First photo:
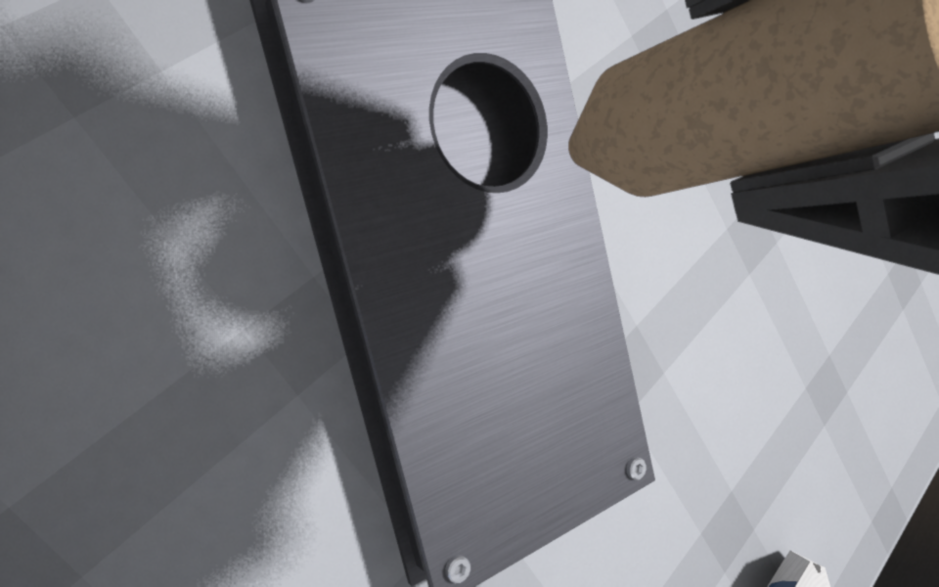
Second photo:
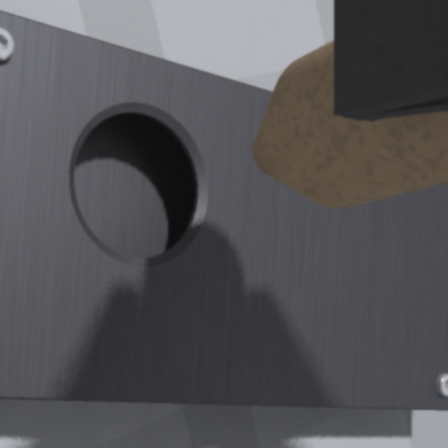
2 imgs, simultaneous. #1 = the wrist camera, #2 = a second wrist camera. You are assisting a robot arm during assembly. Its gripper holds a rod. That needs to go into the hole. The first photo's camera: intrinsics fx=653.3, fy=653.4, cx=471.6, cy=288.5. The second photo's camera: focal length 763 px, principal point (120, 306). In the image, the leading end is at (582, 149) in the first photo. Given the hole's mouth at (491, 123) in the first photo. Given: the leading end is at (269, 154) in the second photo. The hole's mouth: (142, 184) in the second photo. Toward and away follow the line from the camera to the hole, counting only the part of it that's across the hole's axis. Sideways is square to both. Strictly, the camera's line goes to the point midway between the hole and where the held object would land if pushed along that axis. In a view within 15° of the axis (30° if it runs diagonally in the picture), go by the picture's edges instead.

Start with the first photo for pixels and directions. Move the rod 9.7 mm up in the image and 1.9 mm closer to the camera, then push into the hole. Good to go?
No. Tilt the rod's rear end 4° closer to the camera, pivoting on its leading end. Then make that move, and slide it straight in.
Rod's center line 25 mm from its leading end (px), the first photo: (708, 106)
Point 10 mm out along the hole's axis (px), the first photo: (521, 110)
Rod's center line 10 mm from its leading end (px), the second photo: (317, 135)
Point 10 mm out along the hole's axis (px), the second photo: (177, 174)
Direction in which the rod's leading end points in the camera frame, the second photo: [-0.48, 0.07, 0.87]
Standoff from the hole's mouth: 19.9 mm
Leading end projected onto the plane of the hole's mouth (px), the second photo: (190, 175)
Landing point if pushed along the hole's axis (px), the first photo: (515, 169)
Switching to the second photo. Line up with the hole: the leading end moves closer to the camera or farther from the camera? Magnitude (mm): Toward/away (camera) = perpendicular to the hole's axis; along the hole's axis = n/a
9.9 mm closer
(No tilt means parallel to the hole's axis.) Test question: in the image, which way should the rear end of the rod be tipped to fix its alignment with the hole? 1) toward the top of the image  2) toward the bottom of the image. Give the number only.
2
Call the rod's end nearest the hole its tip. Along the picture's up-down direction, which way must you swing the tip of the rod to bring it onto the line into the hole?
Upward
